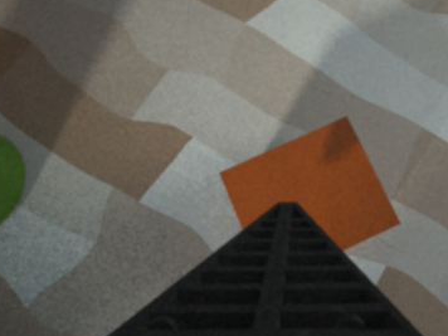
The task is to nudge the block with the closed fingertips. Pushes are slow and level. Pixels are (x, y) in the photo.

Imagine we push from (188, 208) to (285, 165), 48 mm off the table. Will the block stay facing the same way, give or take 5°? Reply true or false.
false
